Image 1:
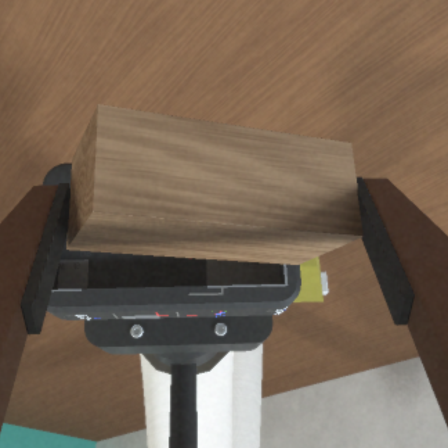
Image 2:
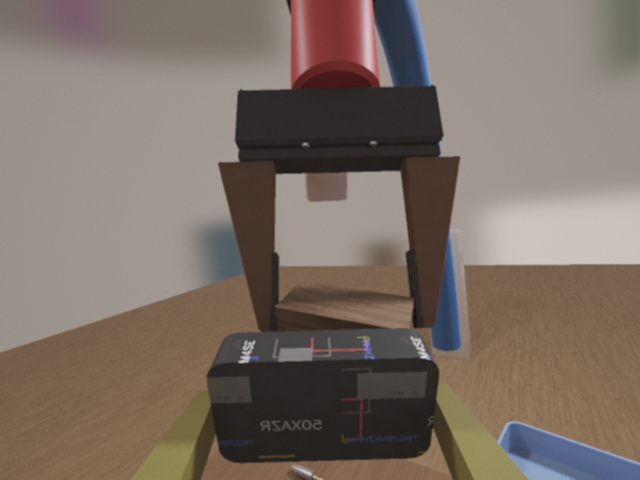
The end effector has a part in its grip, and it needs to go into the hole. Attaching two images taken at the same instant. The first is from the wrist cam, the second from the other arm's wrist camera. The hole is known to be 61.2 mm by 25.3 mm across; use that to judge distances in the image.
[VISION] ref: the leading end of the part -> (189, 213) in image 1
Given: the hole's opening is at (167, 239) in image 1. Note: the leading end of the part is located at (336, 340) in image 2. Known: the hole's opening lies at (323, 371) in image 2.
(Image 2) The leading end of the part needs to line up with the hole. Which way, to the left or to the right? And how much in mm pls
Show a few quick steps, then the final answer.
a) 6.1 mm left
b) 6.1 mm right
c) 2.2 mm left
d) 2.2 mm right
Leading end at (336, 340), hole at (323, 371)
Gap along the axis ≈ 19.0 mm
Pushed straight in, it lands at (340, 373)
Its miss has a component of 16.7 px to the right
Scale that way ≈ 2.75 px/mm
Offset = 16.7 / 2.75 = 6.1 mm
So: a

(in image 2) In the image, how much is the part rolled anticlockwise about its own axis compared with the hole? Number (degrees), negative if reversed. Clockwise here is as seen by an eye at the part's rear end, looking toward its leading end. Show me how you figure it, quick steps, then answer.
Across its leading end, its midline runs from (276, 327) to (406, 355)
Matched to the hole, that would run from (276, 327) to (406, 355)
So it's rolled about 0°
So: 0

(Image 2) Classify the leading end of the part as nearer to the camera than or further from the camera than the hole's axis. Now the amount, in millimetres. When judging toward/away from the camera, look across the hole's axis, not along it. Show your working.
Image 2: leading end at (336, 340), hole at (323, 371)
Image 1: leading end at (189, 213), hole at (167, 239)
Let g be the gap along the axis, d the offset away from image 2's camera, and s the offset to the right in image 2
s ≈ 6.1 mm
In image 2 it looks 11.8 mm out along the axis: 0.67 g - 0.74 d + 0.03 s = 11.8
In image 1 it looks 4.9 mm out along the axis: 0.26 g + 0.94 d - 0.21 s = 4.9
Solving: g = 18.8 mm, d = 1.4 mm
So: 1.4 mm further

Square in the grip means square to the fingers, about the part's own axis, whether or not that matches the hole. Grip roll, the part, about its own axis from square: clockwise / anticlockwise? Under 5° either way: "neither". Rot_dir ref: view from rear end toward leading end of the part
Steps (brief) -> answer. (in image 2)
Across its leading end, its midline runs from (276, 327) to (406, 355)
Square in the fingers, that would run from (276, 327) to (406, 354)
So it's rolled about 0°
So: neither

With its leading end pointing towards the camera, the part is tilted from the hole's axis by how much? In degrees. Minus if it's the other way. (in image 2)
1

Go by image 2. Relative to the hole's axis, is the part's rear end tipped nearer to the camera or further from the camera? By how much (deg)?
1° further

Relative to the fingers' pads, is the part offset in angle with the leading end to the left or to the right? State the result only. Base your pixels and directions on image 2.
left

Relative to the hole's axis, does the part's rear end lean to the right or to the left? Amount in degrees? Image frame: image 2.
21° right

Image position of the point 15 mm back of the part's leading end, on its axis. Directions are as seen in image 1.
(213, 193)

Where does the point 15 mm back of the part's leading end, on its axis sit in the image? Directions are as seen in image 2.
(346, 321)

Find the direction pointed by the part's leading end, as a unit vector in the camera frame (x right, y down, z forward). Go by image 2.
[-0.35, 0.30, -0.89]

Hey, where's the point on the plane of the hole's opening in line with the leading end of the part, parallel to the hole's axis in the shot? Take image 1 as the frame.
(190, 234)

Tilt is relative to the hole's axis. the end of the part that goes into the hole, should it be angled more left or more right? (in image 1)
right

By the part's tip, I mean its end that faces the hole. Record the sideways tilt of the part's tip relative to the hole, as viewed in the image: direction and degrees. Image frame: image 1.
Left, 21°
